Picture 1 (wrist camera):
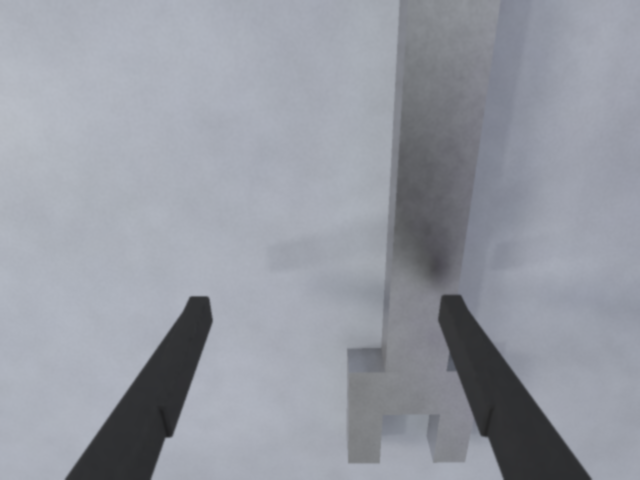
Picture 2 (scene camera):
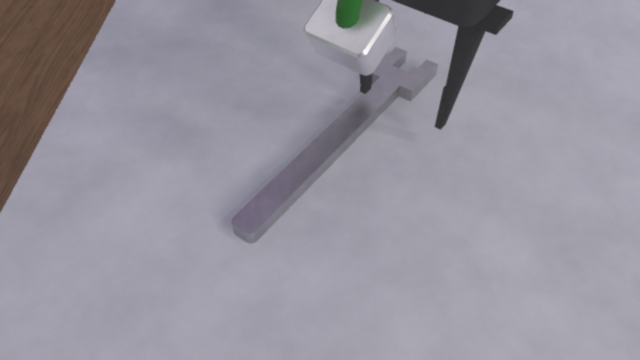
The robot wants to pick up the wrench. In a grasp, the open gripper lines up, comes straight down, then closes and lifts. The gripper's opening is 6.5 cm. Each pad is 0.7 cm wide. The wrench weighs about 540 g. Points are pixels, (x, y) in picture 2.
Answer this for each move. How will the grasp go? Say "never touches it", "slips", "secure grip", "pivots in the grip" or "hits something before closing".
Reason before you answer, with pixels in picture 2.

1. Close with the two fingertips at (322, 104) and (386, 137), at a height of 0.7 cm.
Way in: clear.
The fingers overlap it by 0.5 cm from their tips.
Width at the pads: 2.0 cm
Once gripped, the pads press on it head-on.
Weight: about 540 g
Center of mass: (348, 126), 0.7 cm horizontally from the middle of where it's gripped
The pads can hold that.
Answer: secure grip
